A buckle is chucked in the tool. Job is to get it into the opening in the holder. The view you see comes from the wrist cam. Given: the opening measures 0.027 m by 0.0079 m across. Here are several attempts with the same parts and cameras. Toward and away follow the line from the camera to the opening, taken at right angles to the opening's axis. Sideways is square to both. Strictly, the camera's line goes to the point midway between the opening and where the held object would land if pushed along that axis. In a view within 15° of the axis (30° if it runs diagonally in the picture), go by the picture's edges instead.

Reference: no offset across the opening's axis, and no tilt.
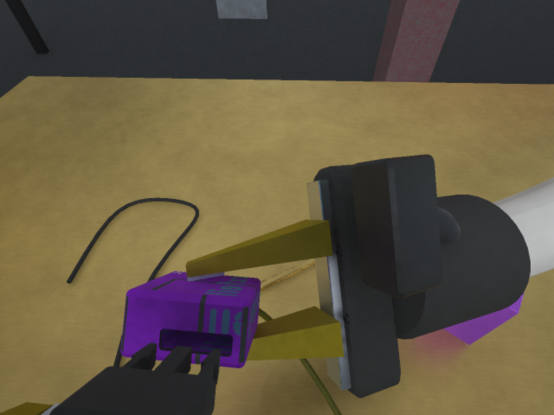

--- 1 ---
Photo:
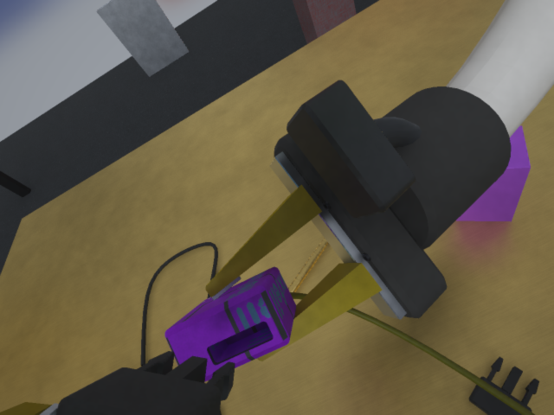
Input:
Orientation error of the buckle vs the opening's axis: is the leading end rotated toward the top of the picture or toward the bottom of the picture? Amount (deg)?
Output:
down, 8°
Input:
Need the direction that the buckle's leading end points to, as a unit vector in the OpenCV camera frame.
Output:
[0.20, 0.15, 0.97]

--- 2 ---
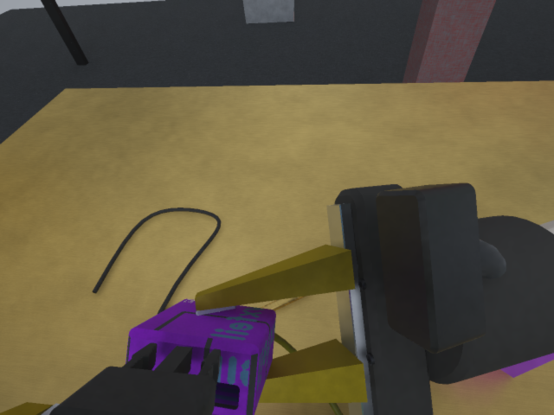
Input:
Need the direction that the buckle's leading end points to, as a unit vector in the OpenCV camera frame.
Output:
[0.04, 0.05, 1.00]

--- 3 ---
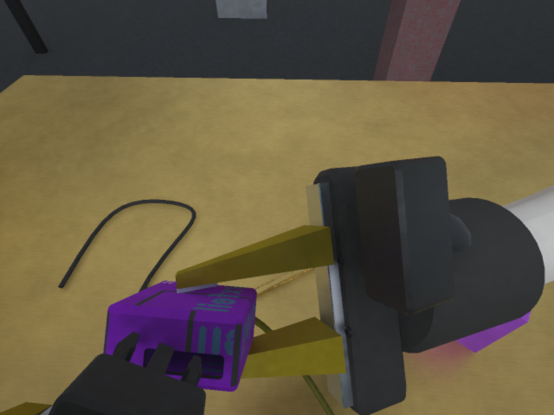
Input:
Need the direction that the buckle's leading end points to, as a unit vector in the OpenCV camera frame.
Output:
[-0.16, 0.03, 0.99]

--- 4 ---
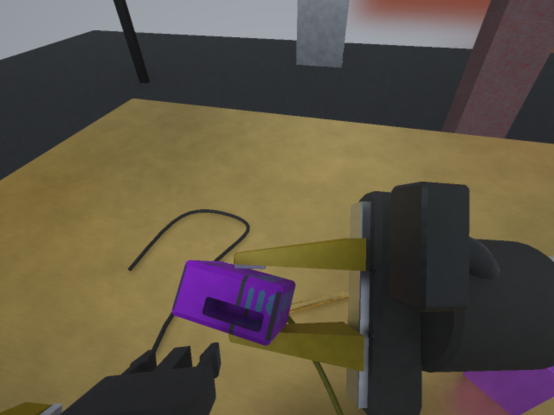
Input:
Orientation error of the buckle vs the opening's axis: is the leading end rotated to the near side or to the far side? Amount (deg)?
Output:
far side, 4°
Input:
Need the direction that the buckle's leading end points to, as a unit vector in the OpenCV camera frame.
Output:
[0.04, 0.05, 1.00]

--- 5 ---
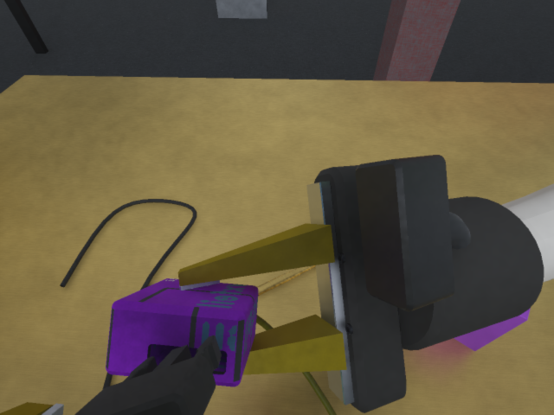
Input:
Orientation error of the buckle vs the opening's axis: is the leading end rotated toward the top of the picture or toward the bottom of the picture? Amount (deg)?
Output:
0°
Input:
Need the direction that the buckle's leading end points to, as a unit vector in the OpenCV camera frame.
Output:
[0.04, 0.05, 1.00]

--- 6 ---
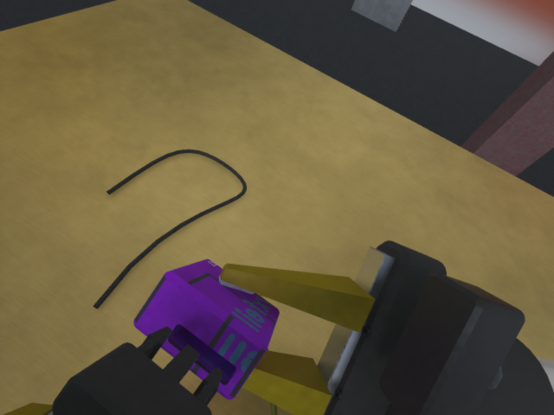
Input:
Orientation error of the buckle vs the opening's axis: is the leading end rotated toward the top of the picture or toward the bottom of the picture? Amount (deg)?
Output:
0°
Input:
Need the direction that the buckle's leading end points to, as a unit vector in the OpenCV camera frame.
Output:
[0.10, 0.05, 0.99]

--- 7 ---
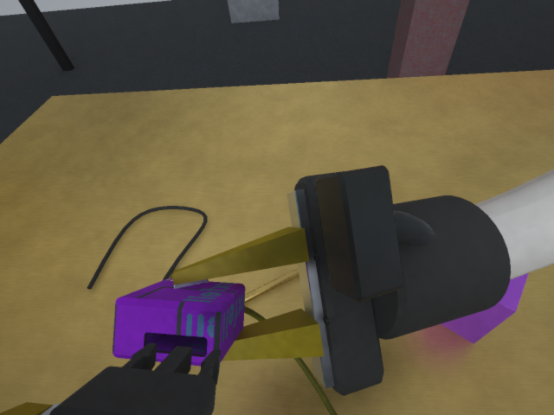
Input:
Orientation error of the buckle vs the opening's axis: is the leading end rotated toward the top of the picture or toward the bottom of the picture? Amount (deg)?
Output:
0°
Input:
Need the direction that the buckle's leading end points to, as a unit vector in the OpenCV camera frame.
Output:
[0.04, 0.05, 1.00]
